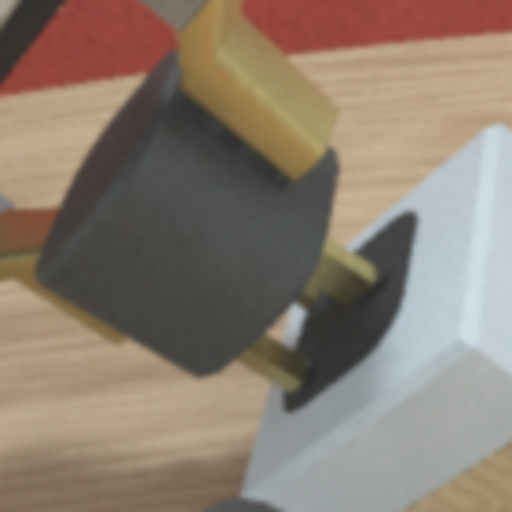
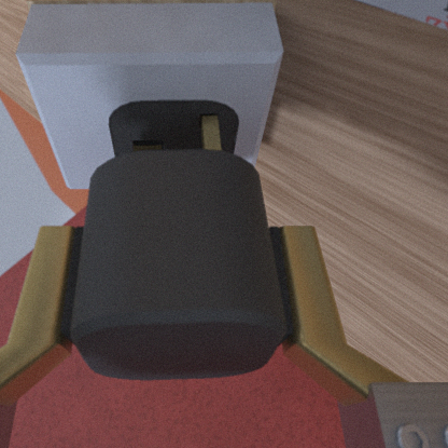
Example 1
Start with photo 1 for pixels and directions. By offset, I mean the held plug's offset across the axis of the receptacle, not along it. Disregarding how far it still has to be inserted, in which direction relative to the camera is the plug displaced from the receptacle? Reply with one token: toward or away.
toward
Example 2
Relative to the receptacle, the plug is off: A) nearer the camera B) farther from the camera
A
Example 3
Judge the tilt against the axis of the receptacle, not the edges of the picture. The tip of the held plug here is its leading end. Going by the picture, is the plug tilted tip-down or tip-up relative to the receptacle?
tip-up
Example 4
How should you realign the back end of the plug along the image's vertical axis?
Tilt it up
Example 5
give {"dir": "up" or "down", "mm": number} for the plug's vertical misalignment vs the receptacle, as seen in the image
{"dir": "down", "mm": 1.3}
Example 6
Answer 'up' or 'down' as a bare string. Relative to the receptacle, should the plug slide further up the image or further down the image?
up
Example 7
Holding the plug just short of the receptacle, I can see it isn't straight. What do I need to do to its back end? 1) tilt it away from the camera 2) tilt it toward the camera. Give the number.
1
